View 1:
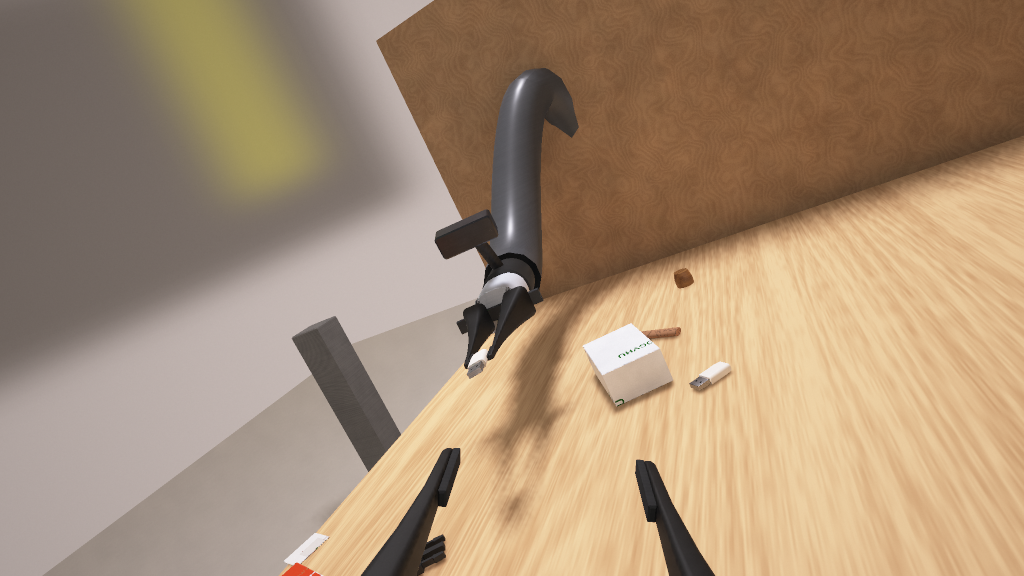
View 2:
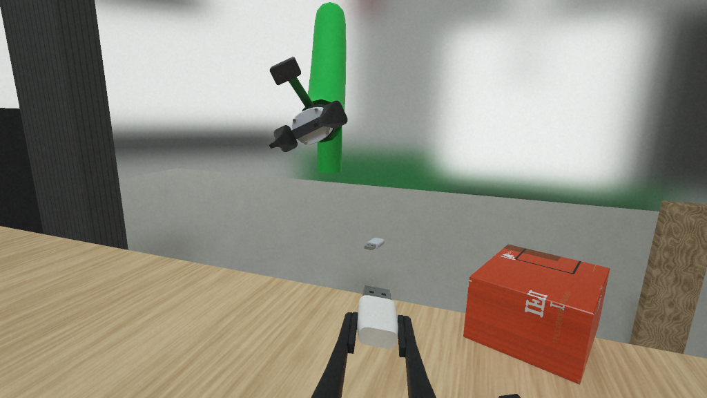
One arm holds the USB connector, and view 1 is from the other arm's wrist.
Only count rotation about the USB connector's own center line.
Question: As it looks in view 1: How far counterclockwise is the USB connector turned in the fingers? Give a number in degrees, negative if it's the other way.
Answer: 9

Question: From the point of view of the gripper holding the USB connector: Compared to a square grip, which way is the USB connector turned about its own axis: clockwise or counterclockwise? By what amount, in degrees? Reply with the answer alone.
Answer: clockwise, 9°

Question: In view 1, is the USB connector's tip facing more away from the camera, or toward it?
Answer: toward

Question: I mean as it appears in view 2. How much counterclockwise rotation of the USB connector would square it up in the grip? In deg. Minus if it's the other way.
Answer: 9

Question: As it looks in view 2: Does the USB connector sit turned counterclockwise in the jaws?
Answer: no
